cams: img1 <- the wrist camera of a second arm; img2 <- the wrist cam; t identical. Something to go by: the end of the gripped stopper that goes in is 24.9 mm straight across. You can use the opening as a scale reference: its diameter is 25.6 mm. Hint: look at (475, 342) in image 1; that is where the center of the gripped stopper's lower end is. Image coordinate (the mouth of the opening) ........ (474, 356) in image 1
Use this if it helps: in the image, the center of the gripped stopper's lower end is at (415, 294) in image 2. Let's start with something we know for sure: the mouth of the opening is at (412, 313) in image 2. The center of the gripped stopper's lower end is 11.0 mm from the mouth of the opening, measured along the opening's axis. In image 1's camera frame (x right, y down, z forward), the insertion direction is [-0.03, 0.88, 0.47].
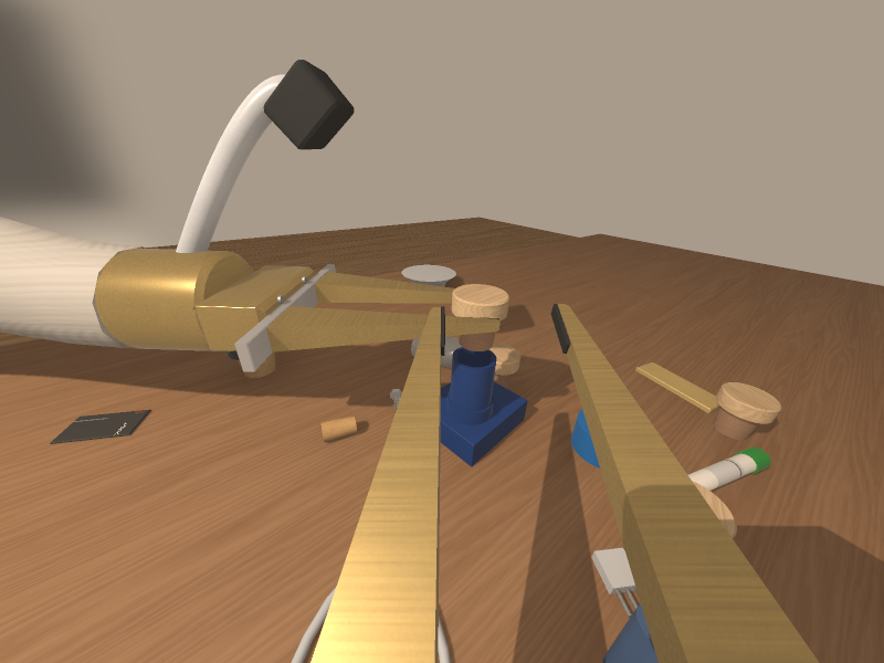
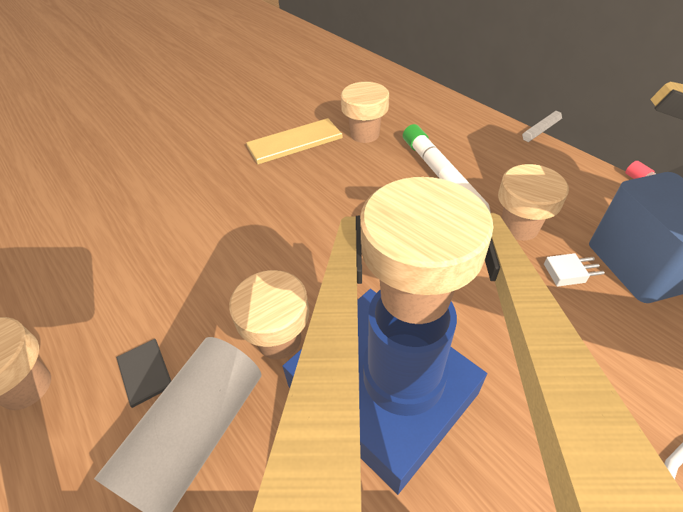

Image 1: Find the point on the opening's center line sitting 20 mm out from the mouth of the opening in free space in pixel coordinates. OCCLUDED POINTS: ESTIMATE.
(476, 330)

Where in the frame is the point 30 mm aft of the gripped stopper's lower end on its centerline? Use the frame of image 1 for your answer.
(480, 300)

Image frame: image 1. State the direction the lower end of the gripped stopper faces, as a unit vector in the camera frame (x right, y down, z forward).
[-0.04, 0.88, 0.47]

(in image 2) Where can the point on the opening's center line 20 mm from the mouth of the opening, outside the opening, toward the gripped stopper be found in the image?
(417, 277)

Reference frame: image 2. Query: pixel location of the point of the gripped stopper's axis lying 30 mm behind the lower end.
(424, 228)

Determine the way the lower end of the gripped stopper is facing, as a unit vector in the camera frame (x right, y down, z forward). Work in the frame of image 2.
[0.04, 0.68, 0.73]

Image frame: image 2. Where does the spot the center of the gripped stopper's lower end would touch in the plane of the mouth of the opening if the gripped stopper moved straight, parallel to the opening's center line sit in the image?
(412, 313)

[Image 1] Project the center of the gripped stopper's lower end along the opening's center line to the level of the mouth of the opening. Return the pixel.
(474, 356)

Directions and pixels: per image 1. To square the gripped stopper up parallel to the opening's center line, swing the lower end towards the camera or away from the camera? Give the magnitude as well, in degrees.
away, 0.1°
